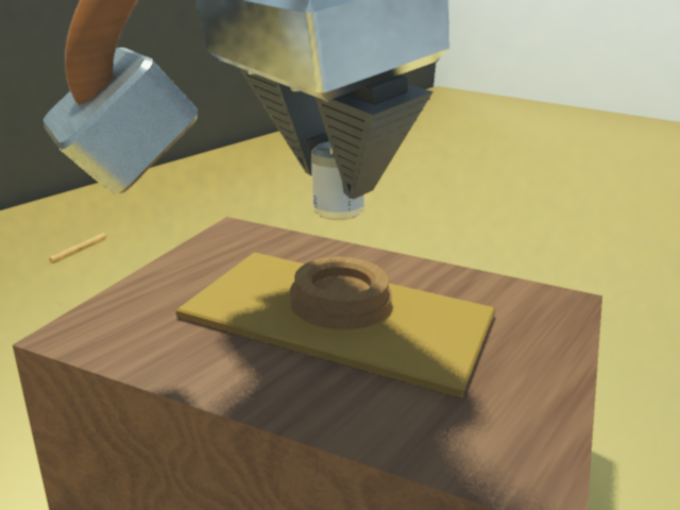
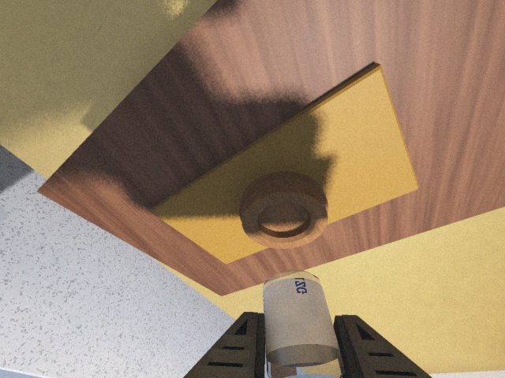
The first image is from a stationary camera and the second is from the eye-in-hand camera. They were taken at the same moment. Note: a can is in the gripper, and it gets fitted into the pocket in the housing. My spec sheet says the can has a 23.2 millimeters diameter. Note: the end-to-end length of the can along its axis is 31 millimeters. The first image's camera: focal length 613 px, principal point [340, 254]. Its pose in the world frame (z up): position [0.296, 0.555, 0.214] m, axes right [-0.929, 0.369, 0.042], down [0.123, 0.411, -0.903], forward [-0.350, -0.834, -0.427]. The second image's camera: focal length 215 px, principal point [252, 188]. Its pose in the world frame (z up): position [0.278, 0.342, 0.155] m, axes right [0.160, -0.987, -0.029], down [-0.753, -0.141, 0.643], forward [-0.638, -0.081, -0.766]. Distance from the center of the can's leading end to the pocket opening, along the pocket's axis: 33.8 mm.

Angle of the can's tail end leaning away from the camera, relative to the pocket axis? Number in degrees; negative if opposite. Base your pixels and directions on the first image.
+1
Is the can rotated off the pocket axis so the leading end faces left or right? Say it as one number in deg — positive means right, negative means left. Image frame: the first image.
+3
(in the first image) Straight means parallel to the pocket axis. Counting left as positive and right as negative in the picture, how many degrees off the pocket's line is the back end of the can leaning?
3°
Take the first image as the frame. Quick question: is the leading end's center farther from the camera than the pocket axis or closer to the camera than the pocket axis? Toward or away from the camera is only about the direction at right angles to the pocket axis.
closer
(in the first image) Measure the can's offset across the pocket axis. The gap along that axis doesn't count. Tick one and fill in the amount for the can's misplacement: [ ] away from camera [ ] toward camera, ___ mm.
Toward camera, 2 mm
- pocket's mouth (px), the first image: [341, 276]
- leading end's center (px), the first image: [338, 212]
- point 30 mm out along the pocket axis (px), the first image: [344, 219]
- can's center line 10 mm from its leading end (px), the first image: [338, 192]
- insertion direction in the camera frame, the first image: [-0.04, 0.90, 0.43]
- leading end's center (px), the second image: [290, 282]
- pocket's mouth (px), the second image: [284, 224]
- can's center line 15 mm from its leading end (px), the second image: [297, 323]
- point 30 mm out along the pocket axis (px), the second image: [290, 277]
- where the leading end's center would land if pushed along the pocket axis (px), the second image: [284, 219]
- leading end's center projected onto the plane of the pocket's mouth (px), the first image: [335, 278]
